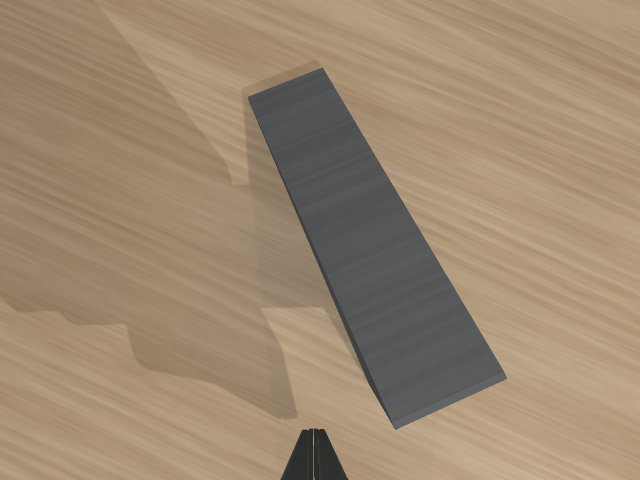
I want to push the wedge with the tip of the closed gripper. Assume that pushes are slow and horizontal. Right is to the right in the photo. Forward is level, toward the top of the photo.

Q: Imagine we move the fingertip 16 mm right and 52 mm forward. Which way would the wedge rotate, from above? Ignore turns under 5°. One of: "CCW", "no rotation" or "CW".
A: CCW
